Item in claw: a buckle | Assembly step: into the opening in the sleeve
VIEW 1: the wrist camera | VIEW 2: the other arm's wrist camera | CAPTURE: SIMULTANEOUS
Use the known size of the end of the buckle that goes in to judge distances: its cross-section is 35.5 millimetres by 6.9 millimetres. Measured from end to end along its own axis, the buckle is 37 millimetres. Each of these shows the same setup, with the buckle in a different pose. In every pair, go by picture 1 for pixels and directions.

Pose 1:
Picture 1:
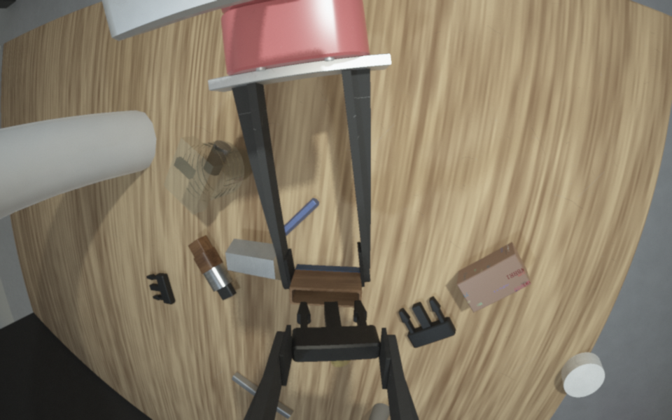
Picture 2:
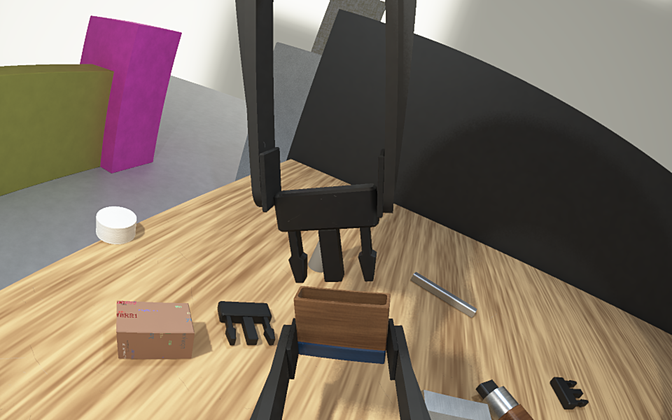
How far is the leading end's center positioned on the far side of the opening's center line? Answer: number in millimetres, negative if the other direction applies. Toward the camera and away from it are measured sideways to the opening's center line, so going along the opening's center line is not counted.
0.4

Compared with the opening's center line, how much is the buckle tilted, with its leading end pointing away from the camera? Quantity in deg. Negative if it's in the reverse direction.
-5

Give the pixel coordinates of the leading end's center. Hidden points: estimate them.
(330, 306)

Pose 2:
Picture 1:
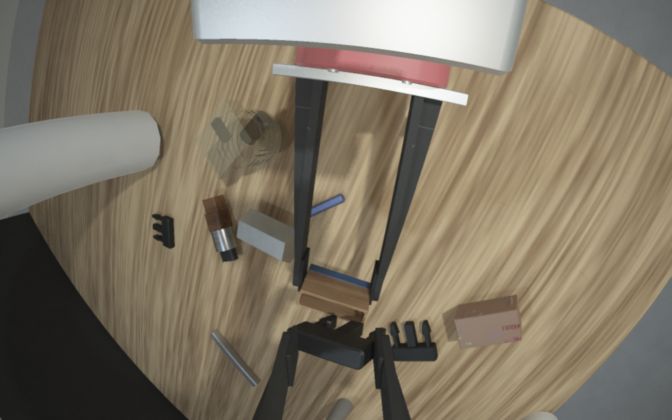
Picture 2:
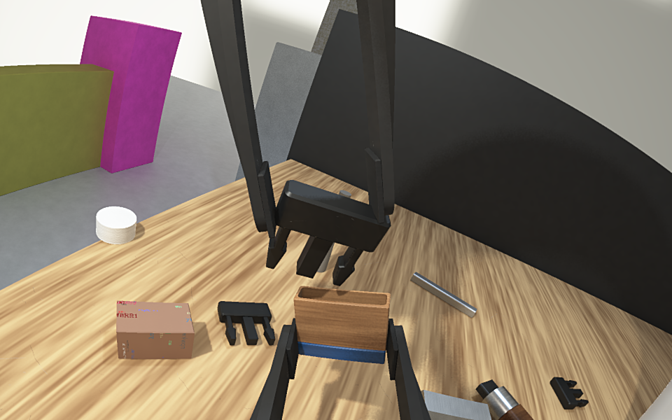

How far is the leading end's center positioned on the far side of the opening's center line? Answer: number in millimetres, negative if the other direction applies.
1.2

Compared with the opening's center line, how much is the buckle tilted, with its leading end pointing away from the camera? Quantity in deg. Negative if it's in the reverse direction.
17

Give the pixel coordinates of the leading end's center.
(357, 327)

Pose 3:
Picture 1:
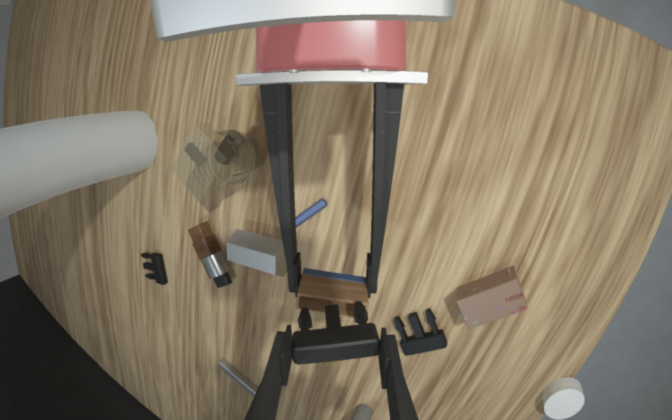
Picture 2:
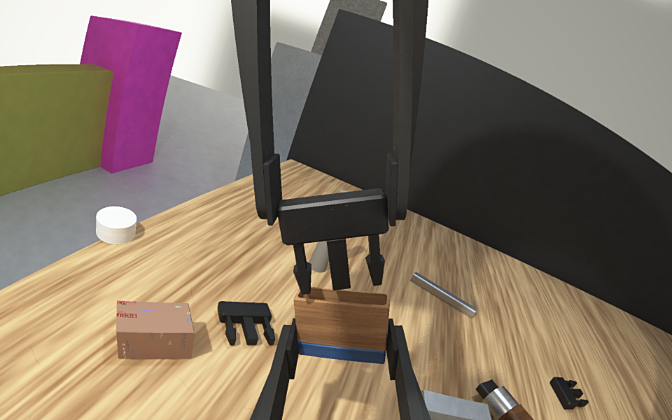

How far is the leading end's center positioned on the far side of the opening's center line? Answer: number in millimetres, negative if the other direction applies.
-2.5

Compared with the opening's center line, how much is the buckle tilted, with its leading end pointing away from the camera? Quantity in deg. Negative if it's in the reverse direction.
1

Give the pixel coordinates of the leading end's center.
(332, 310)

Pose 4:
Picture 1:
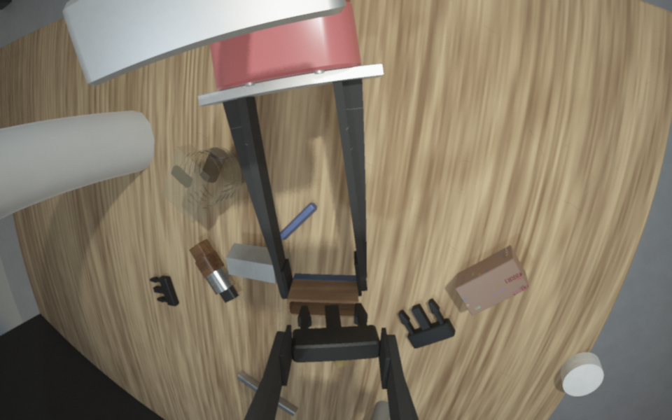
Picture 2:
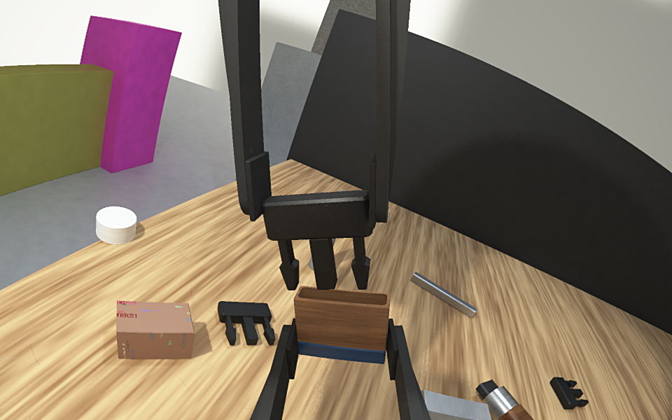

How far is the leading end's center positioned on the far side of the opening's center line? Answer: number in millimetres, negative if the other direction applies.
-4.7

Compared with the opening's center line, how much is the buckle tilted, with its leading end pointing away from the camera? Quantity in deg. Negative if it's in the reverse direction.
2

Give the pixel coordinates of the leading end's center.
(331, 310)
